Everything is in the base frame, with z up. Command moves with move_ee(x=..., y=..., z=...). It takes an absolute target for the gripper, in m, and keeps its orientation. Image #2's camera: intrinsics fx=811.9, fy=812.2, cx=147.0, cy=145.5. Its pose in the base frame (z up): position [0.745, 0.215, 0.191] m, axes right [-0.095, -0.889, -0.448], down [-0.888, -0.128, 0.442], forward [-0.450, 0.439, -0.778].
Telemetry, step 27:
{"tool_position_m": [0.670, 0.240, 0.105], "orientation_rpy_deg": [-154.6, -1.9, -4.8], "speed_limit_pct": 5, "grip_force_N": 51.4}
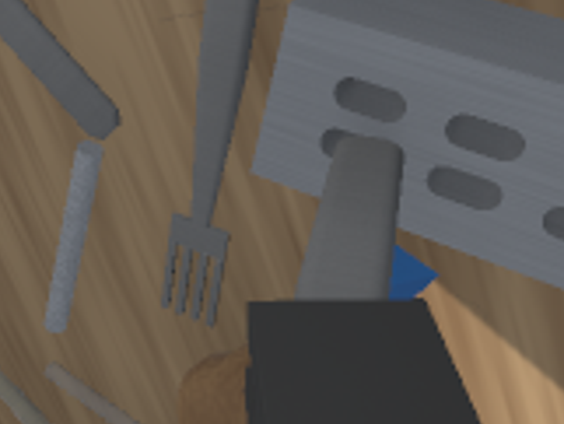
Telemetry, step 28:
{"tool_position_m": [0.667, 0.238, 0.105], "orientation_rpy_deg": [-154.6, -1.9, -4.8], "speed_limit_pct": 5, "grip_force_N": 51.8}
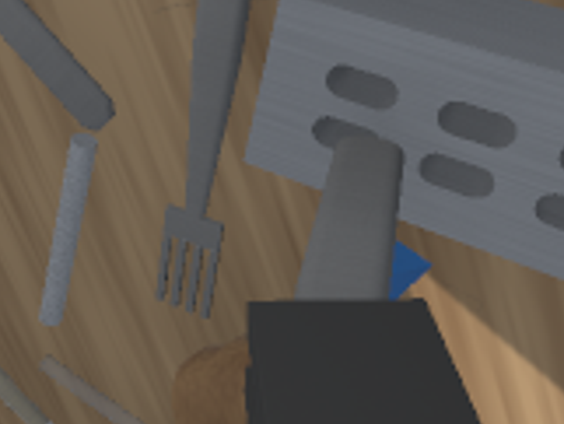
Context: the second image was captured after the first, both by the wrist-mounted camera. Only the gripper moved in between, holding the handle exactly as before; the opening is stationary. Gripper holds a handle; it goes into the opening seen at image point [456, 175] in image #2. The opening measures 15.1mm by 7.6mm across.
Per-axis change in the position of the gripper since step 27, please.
[-0.003, -0.002, 0.000]

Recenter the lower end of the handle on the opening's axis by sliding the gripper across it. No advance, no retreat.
move_ee(x=0.661, y=0.221, z=0.105)
